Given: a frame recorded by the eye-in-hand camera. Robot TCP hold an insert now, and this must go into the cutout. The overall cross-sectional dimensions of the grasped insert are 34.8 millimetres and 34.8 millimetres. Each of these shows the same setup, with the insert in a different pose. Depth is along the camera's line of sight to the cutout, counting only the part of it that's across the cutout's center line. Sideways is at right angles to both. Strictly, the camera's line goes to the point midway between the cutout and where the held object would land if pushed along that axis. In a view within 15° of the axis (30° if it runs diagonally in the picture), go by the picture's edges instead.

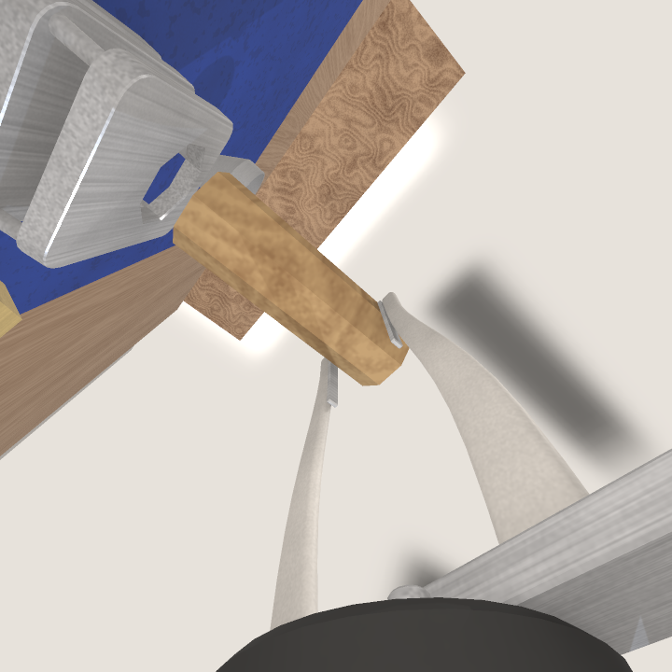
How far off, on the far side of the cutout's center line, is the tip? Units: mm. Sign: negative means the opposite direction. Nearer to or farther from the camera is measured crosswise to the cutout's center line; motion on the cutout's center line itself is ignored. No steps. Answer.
0.0

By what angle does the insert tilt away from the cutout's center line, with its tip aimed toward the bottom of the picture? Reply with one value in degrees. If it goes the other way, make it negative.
0

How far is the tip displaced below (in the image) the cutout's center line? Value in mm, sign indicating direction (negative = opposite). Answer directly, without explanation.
0.0

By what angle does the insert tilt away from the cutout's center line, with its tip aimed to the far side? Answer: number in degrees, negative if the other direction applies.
0
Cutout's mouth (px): (174, 185)
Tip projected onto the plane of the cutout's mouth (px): (174, 185)

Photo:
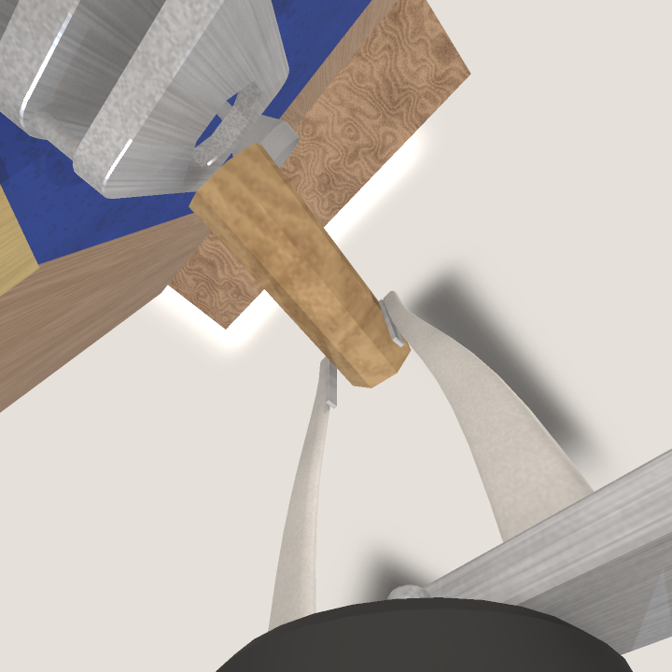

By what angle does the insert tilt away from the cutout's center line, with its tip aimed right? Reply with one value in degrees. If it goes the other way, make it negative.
7

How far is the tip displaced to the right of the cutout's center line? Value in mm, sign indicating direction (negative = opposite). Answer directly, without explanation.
-12.1
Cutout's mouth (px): (226, 130)
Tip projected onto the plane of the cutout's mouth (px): (206, 156)

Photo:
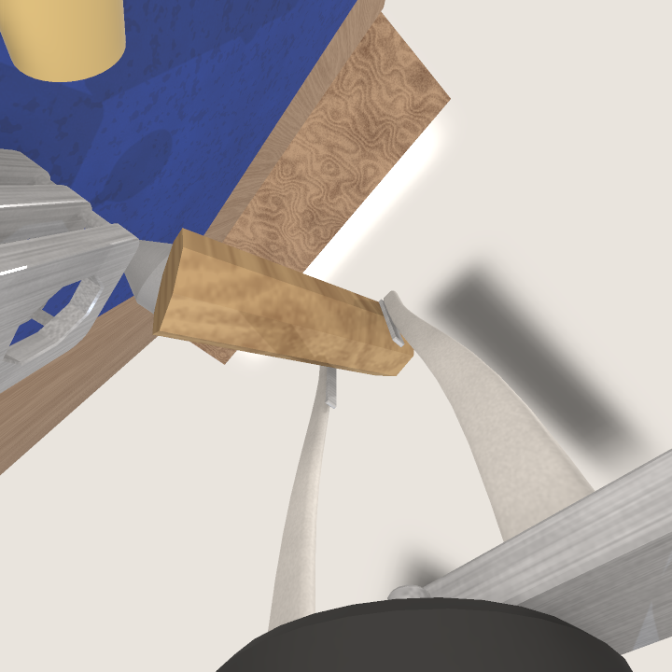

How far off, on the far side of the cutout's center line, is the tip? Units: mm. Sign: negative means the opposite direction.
-18.9

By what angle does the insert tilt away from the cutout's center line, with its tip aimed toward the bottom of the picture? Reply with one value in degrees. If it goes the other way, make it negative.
25

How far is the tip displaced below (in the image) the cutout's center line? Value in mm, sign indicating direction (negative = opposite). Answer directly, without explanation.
-29.4

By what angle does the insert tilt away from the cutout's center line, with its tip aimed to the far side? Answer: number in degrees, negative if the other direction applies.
-15
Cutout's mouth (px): (59, 319)
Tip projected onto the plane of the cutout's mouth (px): (107, 240)

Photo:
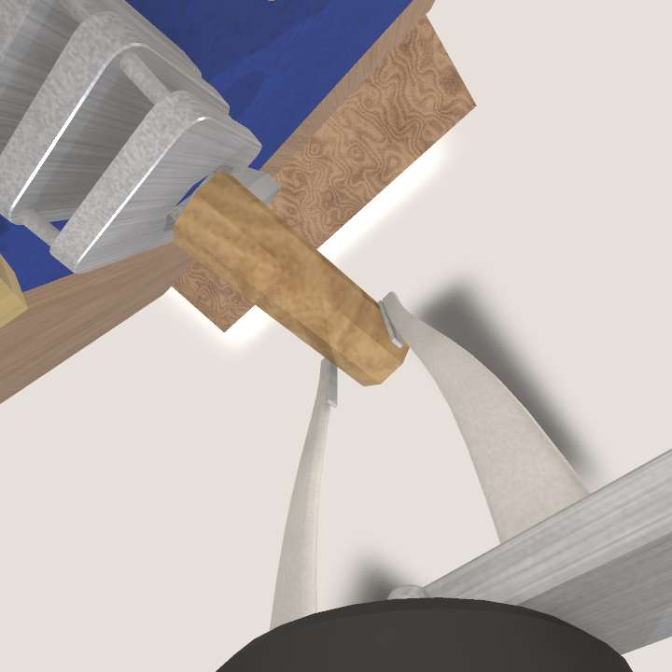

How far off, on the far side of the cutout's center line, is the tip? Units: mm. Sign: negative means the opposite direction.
-1.6

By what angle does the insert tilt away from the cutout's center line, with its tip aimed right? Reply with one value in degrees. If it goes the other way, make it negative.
-7

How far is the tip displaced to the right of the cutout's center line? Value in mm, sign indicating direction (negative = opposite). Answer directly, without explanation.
-1.9

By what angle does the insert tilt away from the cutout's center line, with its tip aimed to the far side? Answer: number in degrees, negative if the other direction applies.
2
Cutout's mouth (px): (199, 198)
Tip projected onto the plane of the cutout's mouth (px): (195, 201)

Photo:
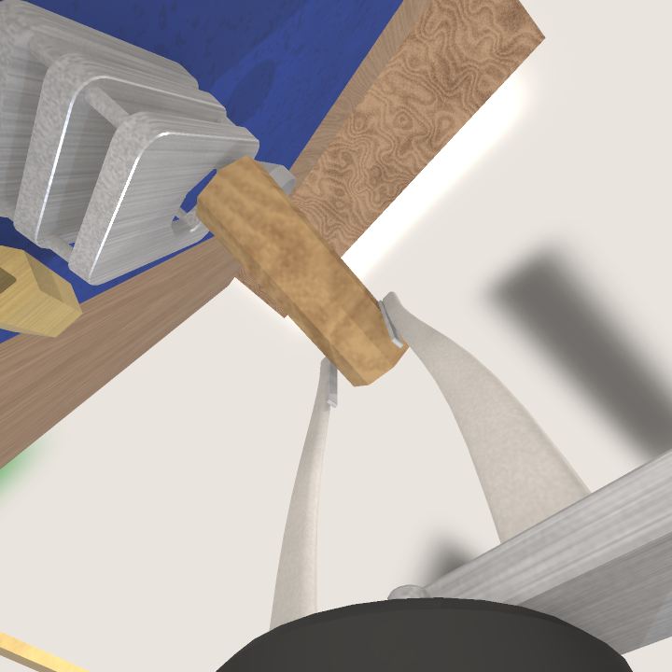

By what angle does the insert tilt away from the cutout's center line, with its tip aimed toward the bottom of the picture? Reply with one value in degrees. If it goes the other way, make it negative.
-7

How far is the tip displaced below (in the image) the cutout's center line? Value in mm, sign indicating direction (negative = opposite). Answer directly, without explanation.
-12.2

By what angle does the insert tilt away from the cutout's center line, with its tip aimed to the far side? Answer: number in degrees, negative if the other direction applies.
4
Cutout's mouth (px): (203, 203)
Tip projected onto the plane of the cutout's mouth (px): (221, 182)

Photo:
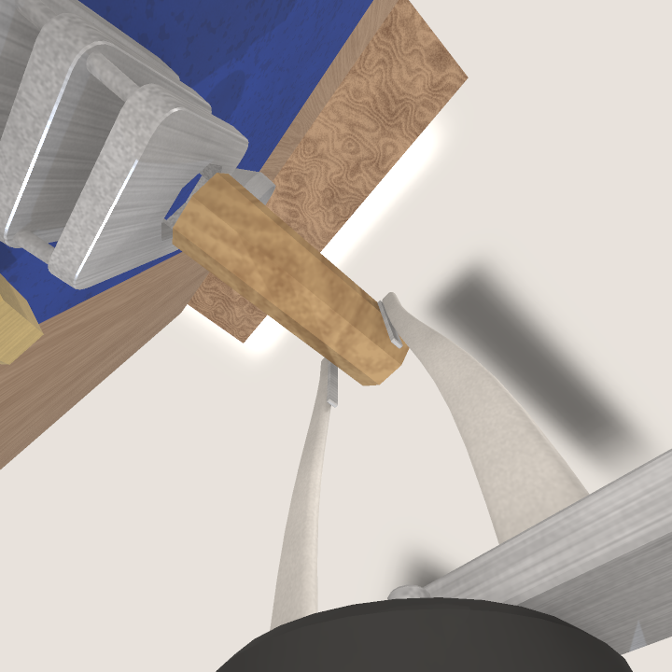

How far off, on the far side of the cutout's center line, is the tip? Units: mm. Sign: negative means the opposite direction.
-0.1

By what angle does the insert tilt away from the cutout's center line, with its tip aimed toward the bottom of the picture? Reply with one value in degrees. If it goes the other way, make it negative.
0

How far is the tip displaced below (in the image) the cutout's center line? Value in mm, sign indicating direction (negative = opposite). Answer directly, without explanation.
-0.4

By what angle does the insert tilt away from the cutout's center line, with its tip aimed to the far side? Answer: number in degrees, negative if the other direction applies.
0
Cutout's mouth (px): (192, 203)
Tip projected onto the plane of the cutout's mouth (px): (192, 202)

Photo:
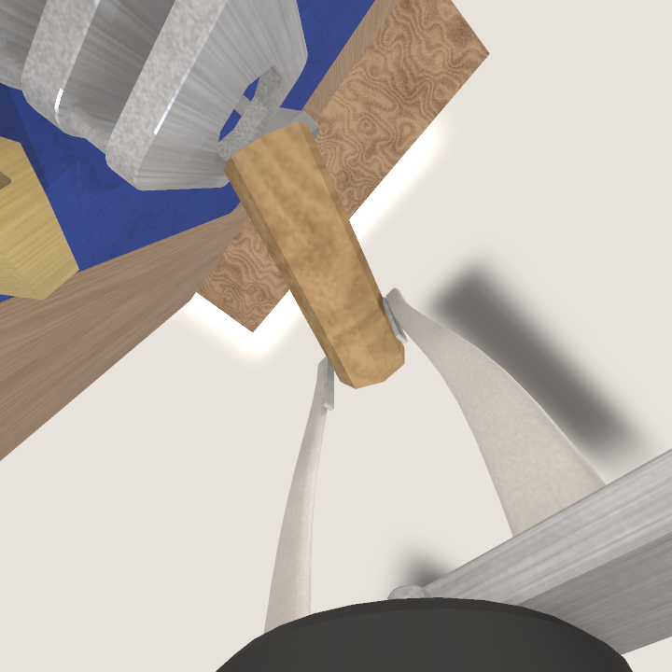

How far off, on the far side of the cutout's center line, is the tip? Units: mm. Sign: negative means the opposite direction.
5.5

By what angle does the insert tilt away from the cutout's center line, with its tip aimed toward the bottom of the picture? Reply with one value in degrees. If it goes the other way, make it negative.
-23

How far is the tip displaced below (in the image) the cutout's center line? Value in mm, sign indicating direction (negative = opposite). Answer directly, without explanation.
3.0
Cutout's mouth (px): (248, 119)
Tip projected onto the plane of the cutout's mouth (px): (247, 130)

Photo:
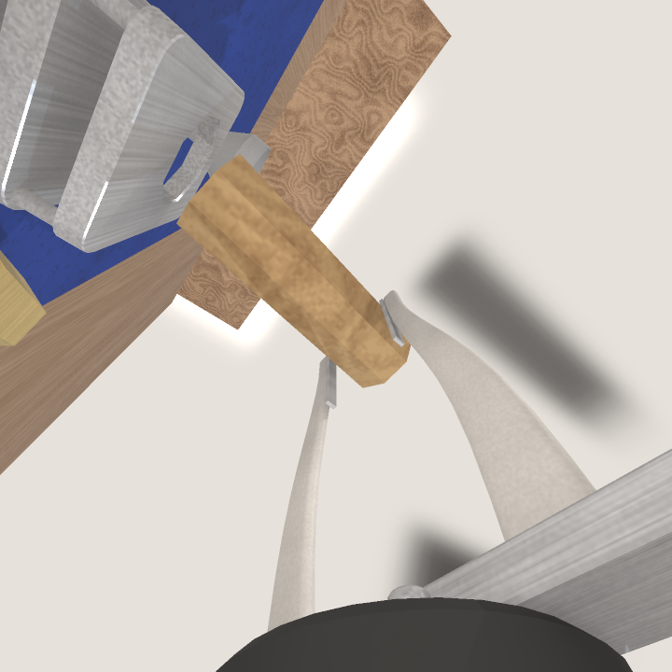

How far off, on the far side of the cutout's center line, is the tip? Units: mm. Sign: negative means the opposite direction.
-5.1

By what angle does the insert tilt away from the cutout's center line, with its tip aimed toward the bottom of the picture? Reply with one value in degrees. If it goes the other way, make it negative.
-9

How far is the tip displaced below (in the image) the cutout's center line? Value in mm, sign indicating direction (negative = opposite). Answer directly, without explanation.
4.4

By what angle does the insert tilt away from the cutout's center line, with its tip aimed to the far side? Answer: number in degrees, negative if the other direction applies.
-2
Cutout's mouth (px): (191, 162)
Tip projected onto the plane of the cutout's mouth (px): (182, 170)
